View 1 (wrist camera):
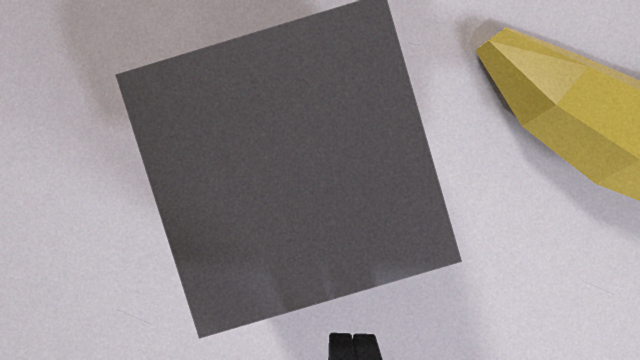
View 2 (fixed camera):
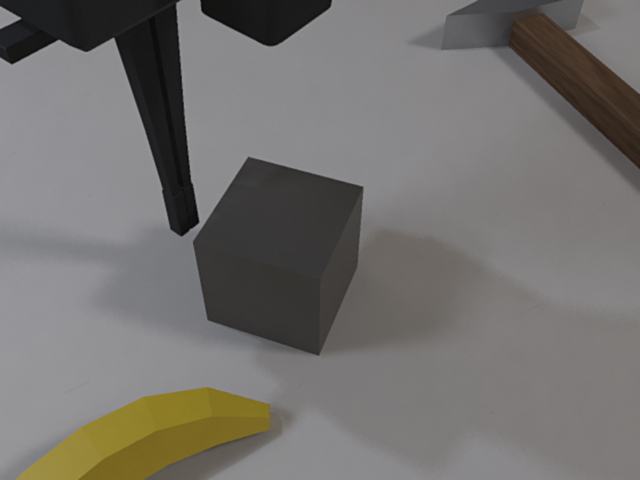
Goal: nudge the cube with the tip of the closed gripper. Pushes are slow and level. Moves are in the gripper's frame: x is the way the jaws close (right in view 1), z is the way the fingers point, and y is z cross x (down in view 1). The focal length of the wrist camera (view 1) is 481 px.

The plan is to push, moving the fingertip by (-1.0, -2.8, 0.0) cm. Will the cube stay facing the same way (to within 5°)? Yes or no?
Yes
